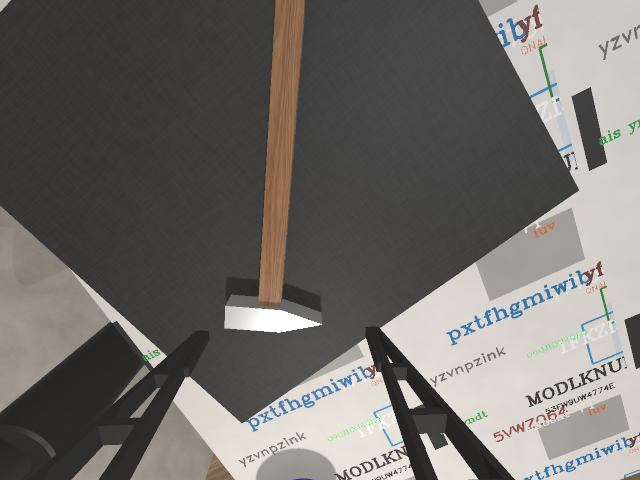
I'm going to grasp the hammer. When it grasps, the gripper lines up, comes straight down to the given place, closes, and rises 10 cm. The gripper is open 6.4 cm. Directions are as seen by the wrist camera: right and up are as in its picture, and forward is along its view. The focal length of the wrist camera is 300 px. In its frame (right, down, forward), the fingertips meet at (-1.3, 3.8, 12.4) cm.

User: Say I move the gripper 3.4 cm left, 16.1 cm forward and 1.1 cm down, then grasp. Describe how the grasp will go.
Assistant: It's held firmly, and lifts cleanly.

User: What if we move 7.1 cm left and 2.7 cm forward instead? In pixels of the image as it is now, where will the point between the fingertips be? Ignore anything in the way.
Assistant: (152, 316)

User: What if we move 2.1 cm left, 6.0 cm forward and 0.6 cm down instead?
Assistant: (265, 312)

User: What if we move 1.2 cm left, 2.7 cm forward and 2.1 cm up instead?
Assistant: (269, 274)

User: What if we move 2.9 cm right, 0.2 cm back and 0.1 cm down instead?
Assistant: (358, 338)
